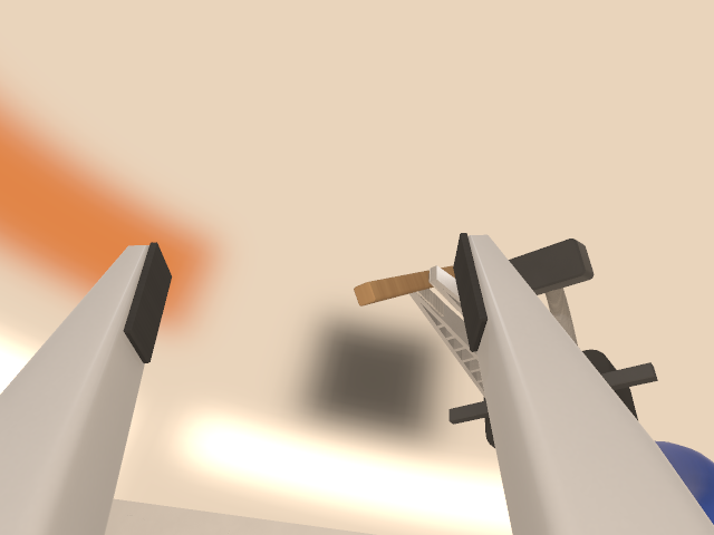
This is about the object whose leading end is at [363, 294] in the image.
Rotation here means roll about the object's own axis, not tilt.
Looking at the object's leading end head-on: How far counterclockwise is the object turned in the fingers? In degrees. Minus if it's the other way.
0
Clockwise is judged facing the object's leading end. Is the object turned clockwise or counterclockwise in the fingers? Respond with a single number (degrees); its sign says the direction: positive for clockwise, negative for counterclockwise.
0
